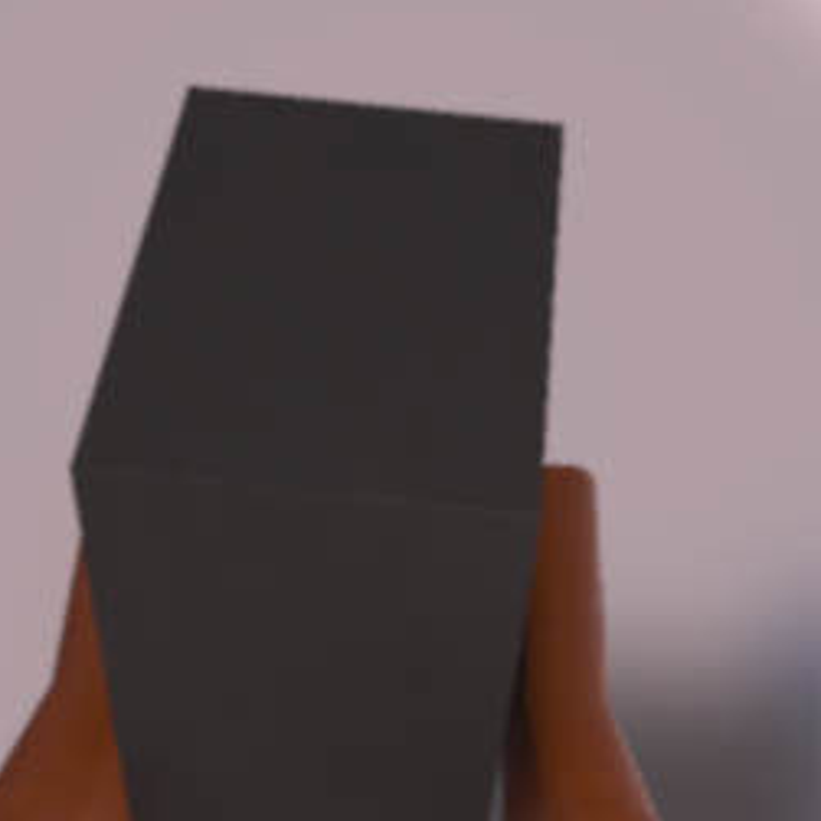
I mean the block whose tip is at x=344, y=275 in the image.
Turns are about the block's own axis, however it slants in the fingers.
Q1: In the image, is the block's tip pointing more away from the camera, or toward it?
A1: Toward
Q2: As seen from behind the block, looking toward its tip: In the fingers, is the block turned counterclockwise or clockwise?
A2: Counterclockwise
